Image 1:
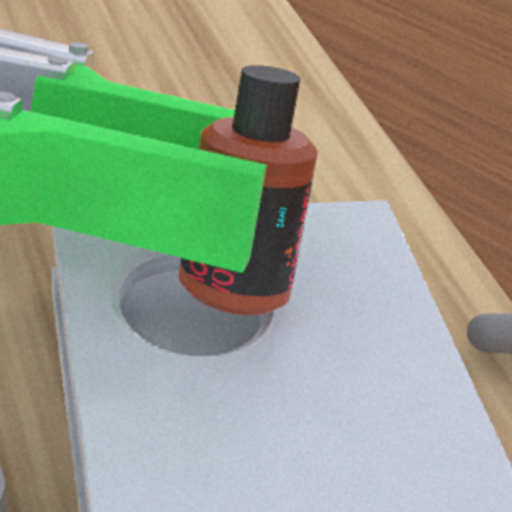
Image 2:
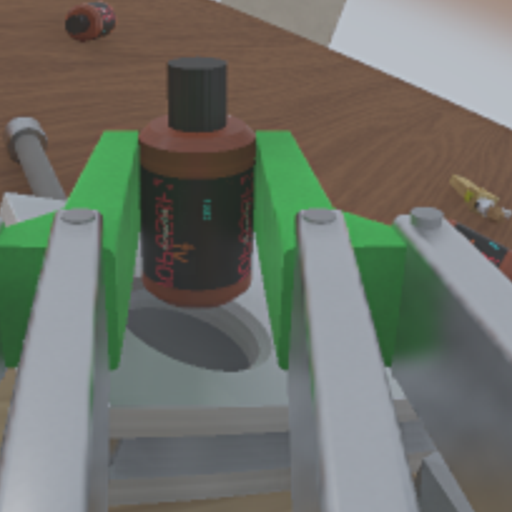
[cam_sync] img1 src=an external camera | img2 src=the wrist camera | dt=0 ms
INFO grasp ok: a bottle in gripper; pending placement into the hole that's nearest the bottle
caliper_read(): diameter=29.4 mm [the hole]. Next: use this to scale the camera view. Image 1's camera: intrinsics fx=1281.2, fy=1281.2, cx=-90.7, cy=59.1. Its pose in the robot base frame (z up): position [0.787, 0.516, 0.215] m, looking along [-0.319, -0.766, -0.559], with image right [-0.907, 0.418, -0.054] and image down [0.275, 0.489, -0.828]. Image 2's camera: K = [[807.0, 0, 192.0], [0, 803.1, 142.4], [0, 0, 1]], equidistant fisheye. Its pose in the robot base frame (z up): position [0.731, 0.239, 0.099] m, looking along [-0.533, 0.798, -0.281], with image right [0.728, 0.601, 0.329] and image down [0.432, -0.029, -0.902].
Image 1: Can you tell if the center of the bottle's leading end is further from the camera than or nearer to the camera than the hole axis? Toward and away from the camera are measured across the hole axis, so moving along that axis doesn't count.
Nearer
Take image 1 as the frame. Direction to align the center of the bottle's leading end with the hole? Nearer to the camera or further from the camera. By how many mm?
Further, 1.0 mm
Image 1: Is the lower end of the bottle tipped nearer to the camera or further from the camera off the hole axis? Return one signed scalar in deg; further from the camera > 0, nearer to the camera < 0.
-19
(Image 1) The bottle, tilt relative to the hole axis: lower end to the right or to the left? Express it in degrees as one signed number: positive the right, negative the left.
-3
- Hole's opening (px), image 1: (191, 296)
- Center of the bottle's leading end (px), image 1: (232, 293)
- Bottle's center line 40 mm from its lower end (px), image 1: (265, 106)
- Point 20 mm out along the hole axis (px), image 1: (198, 222)
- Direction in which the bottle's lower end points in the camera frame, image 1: [-0.09, 0.95, 0.28]
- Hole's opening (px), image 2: (193, 320)
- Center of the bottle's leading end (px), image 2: (196, 287)
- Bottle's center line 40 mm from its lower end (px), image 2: (197, 97)
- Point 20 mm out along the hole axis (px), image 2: (228, 233)
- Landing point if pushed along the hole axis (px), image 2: (191, 300)
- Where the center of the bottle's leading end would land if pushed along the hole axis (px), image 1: (230, 305)
